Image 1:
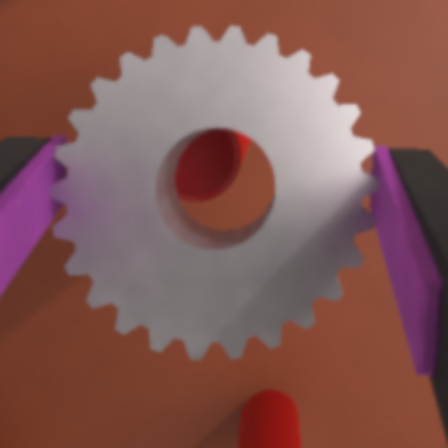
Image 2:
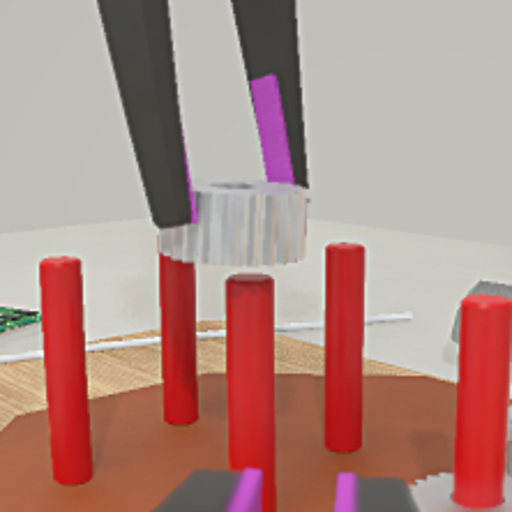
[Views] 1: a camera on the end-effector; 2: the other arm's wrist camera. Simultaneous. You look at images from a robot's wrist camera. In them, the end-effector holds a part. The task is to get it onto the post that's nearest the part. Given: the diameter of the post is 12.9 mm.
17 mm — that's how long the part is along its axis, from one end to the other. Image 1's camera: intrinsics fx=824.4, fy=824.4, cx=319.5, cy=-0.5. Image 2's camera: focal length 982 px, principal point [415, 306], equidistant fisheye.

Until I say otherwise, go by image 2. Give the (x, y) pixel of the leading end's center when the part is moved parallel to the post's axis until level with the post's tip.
[232, 278]
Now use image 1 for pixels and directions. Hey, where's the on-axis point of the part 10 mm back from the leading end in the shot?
[220, 183]
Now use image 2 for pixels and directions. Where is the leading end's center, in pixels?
[231, 252]
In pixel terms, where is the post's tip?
[249, 276]
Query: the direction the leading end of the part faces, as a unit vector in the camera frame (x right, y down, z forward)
[-0.08, 0.97, 0.22]
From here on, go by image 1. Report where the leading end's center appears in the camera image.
[226, 177]
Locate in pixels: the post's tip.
[196, 157]
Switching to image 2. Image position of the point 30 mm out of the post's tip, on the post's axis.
[250, 161]
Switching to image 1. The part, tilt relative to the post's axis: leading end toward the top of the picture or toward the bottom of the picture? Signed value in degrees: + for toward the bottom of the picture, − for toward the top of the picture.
3
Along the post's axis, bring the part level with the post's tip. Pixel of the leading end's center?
[228, 172]
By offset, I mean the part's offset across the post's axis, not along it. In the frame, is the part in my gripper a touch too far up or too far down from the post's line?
down
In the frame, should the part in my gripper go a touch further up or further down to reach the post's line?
up
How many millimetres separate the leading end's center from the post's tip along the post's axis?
6.7 mm
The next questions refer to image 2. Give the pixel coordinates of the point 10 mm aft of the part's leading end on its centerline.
[233, 214]
